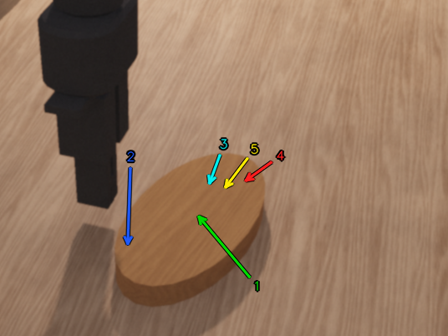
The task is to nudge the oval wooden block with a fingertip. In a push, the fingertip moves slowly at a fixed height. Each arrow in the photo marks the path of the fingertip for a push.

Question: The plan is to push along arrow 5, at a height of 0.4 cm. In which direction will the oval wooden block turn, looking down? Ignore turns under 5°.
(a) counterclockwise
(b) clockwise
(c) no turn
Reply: c
